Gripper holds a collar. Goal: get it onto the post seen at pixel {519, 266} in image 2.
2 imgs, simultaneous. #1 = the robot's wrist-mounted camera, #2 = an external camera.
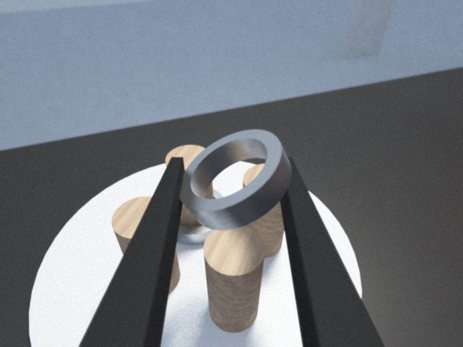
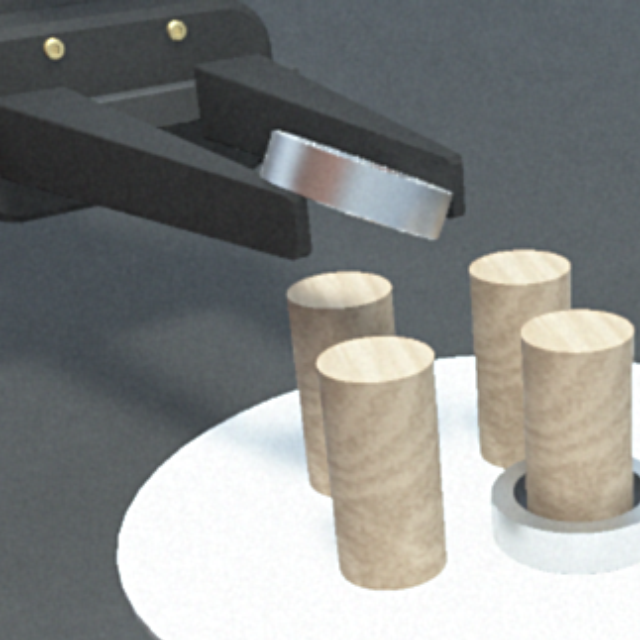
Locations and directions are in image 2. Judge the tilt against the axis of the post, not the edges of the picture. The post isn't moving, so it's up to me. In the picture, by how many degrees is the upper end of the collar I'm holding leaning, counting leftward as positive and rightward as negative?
-22.1°
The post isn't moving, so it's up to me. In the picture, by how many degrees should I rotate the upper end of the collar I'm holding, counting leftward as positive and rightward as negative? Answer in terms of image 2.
22.1°
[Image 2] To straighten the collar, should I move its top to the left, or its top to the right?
Top to the left
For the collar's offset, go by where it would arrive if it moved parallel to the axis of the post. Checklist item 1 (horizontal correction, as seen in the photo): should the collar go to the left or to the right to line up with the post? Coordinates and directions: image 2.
Right
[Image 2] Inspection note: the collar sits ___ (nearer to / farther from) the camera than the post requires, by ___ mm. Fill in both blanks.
Nearer to, 19.3 mm
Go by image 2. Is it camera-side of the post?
Yes.
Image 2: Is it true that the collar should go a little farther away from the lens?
Yes
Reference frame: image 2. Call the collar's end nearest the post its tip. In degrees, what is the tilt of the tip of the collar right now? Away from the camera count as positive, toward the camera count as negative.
-14.5°
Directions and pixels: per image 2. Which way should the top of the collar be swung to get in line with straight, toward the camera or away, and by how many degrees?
Toward the camera, 14.5°
